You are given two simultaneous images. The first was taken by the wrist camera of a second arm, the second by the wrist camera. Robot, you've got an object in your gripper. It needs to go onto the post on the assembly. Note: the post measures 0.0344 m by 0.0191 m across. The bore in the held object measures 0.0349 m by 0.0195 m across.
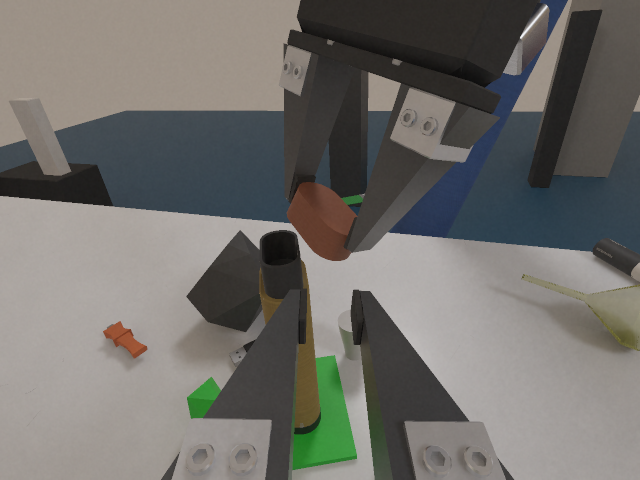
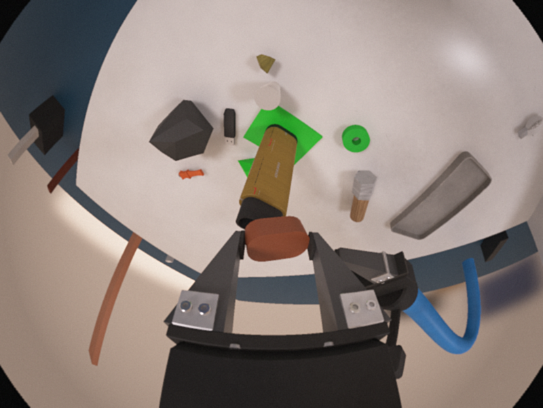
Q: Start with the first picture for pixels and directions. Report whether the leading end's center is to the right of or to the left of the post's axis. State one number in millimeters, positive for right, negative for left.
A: 18.9

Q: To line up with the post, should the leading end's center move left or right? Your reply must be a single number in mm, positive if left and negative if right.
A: 18.9

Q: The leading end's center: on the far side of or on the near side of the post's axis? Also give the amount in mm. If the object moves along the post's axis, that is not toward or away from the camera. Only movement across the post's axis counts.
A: Near side, 3.3 mm

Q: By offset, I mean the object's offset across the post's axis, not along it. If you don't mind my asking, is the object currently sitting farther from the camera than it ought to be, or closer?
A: closer

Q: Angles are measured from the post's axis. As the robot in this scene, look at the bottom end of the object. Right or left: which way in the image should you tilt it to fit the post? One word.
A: right

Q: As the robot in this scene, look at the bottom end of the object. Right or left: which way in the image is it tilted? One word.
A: left

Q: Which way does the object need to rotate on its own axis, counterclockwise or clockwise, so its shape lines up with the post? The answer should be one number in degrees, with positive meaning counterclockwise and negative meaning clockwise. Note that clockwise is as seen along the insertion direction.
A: -29

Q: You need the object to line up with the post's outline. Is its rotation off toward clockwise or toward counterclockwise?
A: It's off toward counterclockwise.

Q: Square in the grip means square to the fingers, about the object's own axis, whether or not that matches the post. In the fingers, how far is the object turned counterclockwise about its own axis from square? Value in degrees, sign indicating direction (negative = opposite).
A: 0

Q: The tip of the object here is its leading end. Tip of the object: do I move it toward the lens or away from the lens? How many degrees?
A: Toward the lens, 9°

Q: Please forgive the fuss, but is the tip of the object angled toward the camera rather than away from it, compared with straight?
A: No
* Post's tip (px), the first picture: (279, 247)
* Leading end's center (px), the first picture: (317, 232)
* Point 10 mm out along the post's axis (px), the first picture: (276, 229)
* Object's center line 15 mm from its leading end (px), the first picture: (331, 207)
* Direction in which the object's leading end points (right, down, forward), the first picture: [-0.41, 0.73, 0.54]
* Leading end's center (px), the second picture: (273, 231)
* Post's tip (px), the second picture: (257, 228)
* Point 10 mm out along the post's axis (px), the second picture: (254, 240)
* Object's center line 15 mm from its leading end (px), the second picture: (279, 247)
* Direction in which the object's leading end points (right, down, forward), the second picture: [-0.20, -0.54, 0.82]
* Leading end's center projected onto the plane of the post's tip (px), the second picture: (275, 220)
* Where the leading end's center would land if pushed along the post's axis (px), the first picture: (318, 247)

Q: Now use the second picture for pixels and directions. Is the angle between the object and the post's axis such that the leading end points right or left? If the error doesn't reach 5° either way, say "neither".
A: Left

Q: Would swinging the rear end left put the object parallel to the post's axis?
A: Yes
